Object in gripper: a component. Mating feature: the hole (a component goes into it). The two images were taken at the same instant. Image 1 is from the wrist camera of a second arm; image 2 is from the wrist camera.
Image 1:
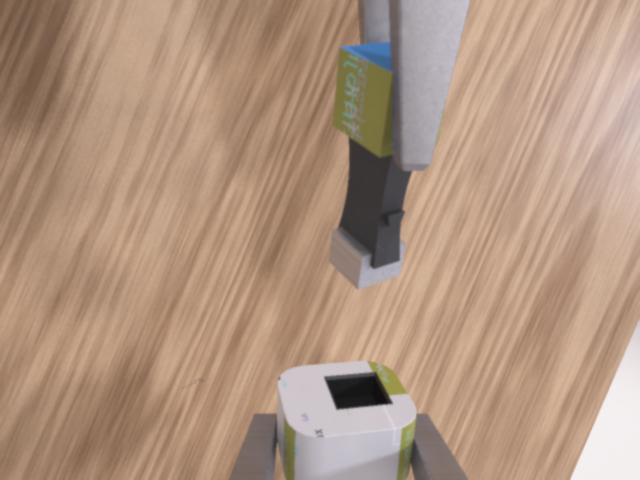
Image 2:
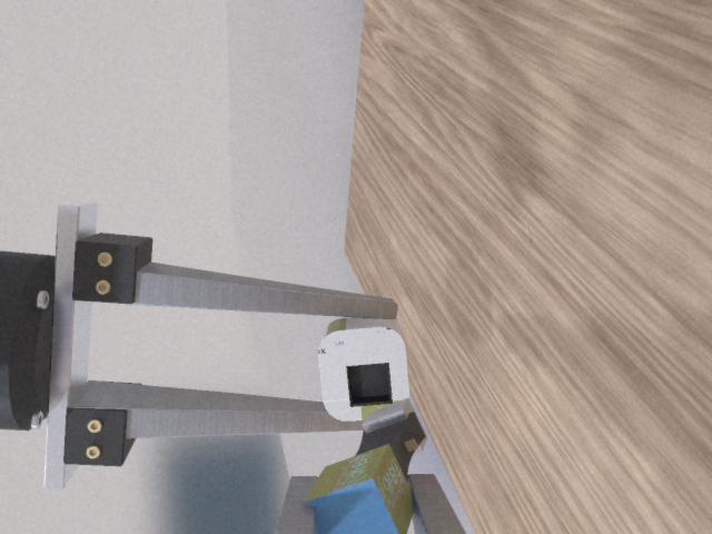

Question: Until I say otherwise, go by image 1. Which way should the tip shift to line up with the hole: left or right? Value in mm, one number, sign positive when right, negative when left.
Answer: 0.4

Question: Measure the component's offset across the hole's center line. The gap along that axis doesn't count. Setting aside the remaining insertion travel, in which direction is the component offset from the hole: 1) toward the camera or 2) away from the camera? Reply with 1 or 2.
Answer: 2

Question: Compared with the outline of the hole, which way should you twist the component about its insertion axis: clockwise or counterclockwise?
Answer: Twist it clockwise.

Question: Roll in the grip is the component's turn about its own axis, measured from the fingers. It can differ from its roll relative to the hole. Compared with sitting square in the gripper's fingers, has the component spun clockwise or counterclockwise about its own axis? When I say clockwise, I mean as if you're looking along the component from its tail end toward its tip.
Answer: Counterclockwise

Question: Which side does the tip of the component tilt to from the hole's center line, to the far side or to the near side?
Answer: Far side

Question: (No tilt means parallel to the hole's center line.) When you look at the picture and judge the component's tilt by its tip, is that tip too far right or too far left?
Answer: The tip is too far left.

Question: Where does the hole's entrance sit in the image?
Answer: (357, 389)

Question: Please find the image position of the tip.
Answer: (363, 269)

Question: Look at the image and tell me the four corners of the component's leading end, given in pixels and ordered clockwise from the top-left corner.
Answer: (330, 263), (368, 251), (397, 276), (357, 290)

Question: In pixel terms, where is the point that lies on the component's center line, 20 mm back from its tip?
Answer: (375, 193)

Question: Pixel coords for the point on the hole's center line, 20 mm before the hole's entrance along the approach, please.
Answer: (362, 313)

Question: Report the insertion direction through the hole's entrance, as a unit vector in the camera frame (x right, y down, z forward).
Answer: [-0.03, 0.94, 0.35]

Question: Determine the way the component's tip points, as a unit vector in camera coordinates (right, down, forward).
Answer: [-0.07, 0.83, 0.55]

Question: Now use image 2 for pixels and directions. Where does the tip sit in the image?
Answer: (398, 423)

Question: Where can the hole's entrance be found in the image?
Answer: (369, 384)

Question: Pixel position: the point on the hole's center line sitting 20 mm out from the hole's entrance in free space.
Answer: (369, 409)

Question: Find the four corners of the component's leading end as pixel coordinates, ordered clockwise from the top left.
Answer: (371, 412), (408, 398), (426, 435), (389, 448)

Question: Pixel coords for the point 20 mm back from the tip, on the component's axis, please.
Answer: (383, 457)

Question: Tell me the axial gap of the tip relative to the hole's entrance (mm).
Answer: 27.1

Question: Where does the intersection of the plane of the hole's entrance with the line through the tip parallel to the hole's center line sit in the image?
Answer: (394, 389)

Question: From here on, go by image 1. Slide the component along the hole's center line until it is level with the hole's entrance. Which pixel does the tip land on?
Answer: (356, 371)

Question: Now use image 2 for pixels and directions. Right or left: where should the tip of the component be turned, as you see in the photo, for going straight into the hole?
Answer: left

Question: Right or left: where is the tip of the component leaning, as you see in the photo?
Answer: right
